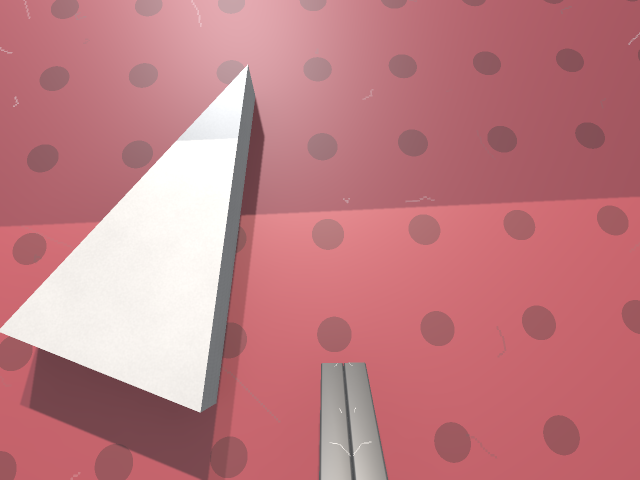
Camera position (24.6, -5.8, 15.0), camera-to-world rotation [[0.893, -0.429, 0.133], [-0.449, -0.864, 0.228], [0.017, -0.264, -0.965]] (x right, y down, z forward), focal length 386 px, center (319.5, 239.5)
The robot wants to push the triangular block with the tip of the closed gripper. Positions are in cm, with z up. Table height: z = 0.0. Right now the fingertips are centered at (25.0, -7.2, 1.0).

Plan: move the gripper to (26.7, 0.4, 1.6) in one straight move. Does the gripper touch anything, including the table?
No

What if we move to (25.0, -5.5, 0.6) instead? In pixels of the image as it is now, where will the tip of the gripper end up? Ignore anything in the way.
(320, 331)

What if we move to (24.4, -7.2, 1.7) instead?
(327, 387)
